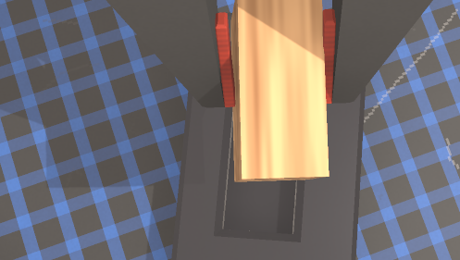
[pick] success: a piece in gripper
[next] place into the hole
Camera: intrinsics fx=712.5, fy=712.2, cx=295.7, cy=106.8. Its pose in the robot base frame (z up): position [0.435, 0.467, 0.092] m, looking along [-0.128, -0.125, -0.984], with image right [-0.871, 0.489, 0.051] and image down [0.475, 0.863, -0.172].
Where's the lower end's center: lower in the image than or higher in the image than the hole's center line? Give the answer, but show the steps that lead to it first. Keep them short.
Lower end at (268, 100), hole at (263, 159)
Gap along the axis ≈ 40.5 mm
Pushed straight in, it lands at (266, 127)
Its miss has a component of 32.9 px up in the image
Scale that way ≈ 3.62 px/mm
Offset = 32.9 / 3.62 = 9.1 mm
Final answer: higher
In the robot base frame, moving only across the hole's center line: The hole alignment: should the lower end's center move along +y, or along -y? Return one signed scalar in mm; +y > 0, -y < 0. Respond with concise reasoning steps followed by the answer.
Move right ≈ -0.8 mm, along [-0.87, 0.49, 0.00]
Move down in the image ≈ 9.1 mm, along [0.49, 0.87, 0.00]
y: -0.8 × 0.49 + 9.1 × 0.87 = 7.5 mm
Final answer: 7.5
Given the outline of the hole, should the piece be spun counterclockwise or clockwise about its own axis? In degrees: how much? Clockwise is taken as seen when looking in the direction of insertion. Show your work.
Across its lower end, its midline runs from (232, 101) to (304, 99)
Matched to the hole, that would run from (232, 97) to (304, 103)
So it's rolled about 6° counterclockwise
Final answer: 6° clockwise
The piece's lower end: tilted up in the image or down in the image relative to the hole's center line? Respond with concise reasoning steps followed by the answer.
Lower end at (268, 100)
20 mm back along its center line: (278, 86)
If it were straight, that would be at (269, 81)
The difference has a component of 5.0 px down in the image
At about 5.09 px/mm, that's 5.0 / 5.09 = 1.0 mm
Its top leans asin(1.0 / 20) = 3° that way, so its lower end points up in the image
Final answer: up
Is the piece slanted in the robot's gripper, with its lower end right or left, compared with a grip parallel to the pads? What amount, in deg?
7° left
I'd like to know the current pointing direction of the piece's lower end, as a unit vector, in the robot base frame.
[0.05, -0.08, -1.00]
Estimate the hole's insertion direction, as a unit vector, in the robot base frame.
[0.00, 0.00, -1.00]
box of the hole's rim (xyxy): [221, 87, 303, 234]
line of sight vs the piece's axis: 9°
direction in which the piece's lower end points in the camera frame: [-0.13, 0.12, 0.98]
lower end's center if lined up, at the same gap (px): (264, 141)
